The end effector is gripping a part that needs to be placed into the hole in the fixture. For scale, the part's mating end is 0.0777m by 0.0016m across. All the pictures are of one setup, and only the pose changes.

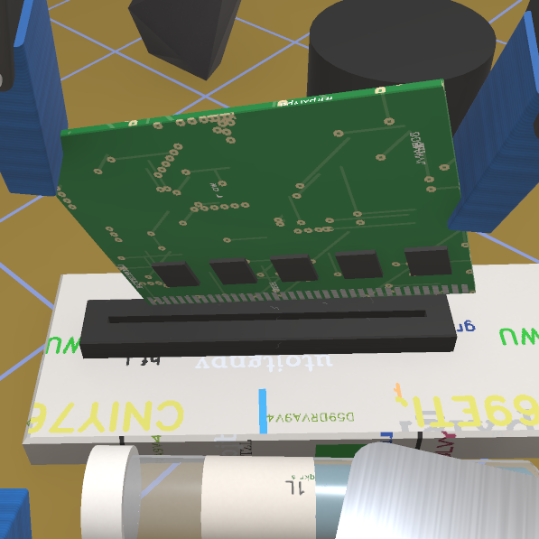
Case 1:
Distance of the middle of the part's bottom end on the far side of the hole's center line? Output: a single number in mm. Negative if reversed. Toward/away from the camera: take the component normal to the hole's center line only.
-3.4
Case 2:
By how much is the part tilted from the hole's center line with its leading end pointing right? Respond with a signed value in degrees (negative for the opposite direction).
16
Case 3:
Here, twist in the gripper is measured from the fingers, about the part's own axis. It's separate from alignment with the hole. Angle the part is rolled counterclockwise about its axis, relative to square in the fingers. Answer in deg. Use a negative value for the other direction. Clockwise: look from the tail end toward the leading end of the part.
-7
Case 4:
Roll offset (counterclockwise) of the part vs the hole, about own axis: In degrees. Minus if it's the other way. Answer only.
-11
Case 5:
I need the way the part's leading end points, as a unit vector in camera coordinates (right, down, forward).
[0.33, 0.52, 0.79]
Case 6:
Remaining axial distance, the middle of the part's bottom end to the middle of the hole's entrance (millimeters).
11.0 mm

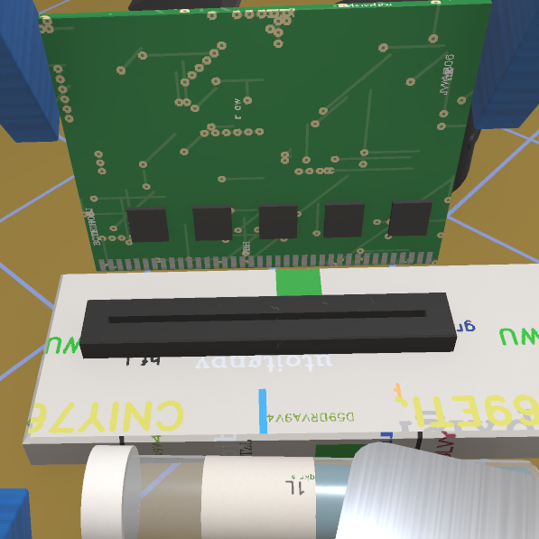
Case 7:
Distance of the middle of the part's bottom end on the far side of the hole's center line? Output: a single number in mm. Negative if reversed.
0.0
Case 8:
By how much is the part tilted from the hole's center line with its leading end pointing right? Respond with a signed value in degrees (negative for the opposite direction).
0
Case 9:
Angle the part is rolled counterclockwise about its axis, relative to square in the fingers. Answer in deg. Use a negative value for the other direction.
0
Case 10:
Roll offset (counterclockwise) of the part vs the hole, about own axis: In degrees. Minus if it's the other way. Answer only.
0
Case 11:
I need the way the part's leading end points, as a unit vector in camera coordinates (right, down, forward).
[0.04, 0.70, 0.71]
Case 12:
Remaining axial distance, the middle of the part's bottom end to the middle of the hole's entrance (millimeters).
17.7 mm

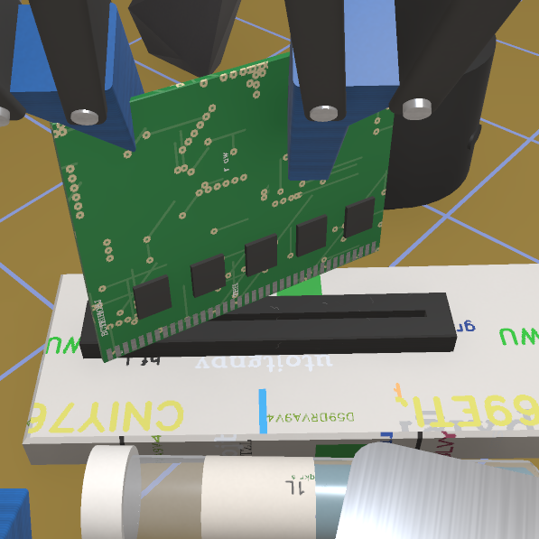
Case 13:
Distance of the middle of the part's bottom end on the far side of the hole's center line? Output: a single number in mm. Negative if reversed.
3.4
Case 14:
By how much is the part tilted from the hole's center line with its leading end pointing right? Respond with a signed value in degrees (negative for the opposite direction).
0
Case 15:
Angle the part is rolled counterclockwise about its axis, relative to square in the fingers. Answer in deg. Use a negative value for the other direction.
31
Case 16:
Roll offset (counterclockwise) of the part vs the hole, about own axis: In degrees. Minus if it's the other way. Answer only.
29
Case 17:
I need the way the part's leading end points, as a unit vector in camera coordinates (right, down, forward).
[0.04, 0.75, 0.66]
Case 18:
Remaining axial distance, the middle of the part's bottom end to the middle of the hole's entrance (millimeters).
1.9 mm

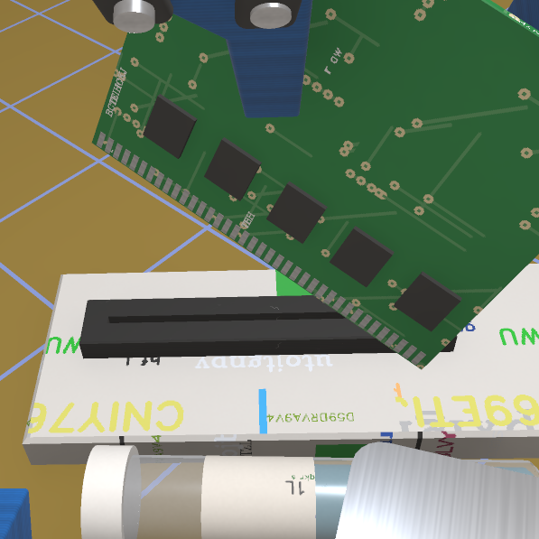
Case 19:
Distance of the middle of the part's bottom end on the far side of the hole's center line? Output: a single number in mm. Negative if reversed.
-17.2
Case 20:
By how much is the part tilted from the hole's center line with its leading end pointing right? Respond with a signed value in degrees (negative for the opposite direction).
-24
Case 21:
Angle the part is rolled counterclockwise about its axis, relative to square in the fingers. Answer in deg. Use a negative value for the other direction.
-28
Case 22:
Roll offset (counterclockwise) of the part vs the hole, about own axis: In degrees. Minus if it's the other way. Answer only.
-27
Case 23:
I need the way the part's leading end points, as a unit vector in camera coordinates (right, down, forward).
[-0.36, 0.62, 0.69]
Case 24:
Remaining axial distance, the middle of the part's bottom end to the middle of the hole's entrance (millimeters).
38.6 mm

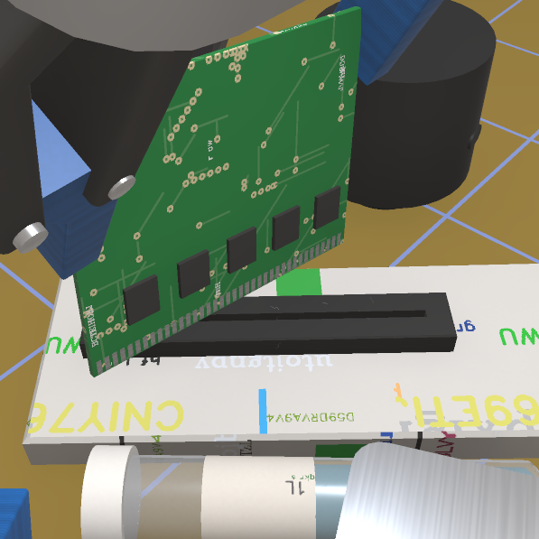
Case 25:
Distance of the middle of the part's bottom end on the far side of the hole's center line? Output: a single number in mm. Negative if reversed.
0.5
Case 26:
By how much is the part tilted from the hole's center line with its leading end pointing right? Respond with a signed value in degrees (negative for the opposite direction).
-1
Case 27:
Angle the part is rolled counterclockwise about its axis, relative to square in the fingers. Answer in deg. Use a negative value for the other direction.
-4
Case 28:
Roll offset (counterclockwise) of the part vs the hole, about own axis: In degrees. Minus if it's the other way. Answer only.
41
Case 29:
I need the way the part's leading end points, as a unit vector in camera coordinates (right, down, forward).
[0.02, 0.80, 0.59]
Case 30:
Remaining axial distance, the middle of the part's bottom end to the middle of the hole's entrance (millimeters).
5.2 mm

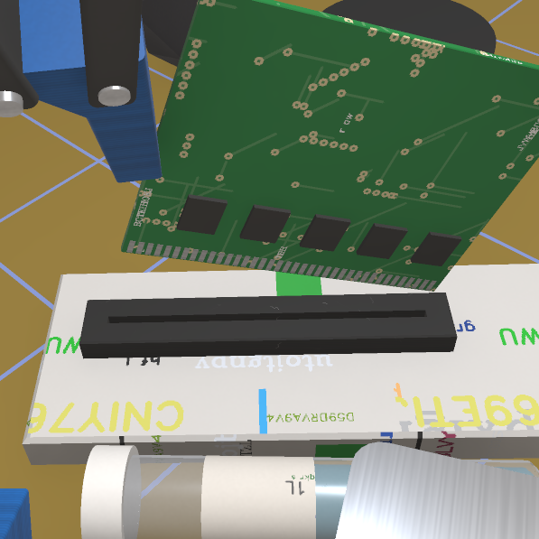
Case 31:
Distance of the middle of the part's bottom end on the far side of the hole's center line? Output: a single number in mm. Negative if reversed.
-0.1
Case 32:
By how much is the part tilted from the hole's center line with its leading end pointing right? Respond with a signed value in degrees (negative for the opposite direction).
-20
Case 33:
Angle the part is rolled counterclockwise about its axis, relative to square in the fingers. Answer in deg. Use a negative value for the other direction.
-1
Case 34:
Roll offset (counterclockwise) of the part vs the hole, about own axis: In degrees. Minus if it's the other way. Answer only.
8
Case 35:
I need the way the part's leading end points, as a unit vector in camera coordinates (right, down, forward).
[-0.31, 0.65, 0.69]
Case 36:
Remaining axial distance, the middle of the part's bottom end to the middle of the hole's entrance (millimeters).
16.1 mm

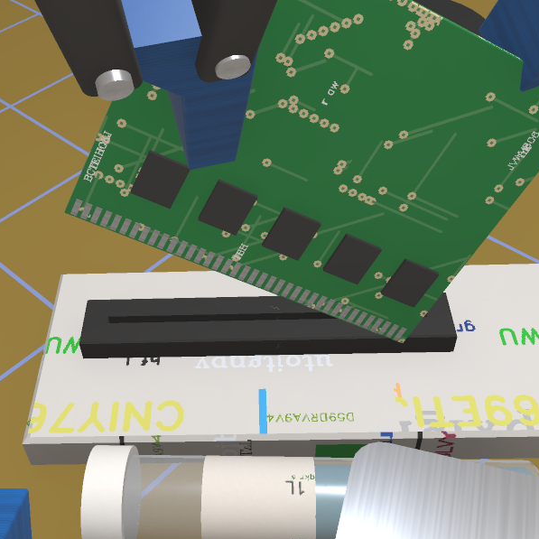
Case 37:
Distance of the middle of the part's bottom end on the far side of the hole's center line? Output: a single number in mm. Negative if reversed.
-14.7
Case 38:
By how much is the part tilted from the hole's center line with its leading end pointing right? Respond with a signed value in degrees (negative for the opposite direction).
-29
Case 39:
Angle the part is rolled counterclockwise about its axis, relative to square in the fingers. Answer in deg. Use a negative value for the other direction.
-15
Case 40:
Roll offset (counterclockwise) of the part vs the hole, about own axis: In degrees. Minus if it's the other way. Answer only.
0
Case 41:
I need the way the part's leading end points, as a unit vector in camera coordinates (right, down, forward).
[-0.44, 0.75, 0.50]
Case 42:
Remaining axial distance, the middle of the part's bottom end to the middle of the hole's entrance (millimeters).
28.1 mm

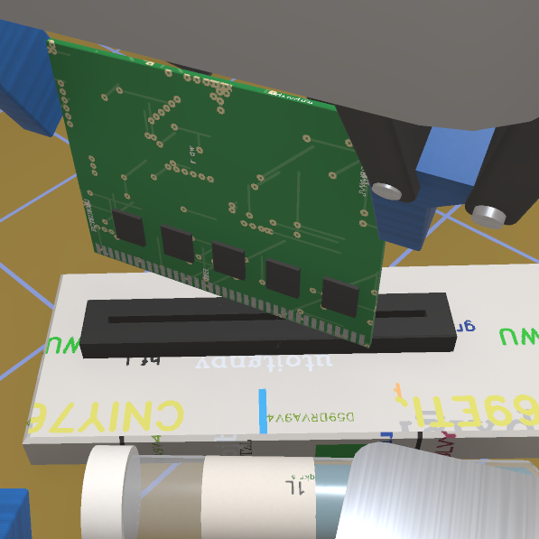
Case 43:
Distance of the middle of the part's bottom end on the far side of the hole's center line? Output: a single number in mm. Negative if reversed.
7.6
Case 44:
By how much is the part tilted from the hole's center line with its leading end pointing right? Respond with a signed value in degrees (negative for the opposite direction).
0
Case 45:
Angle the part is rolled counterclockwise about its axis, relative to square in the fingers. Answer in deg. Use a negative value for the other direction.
0
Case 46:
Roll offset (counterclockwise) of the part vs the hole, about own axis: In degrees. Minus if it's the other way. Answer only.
-27
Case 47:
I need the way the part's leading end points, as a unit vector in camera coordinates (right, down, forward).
[0.04, 0.70, 0.71]
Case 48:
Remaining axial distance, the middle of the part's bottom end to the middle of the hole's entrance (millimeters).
0.2 mm
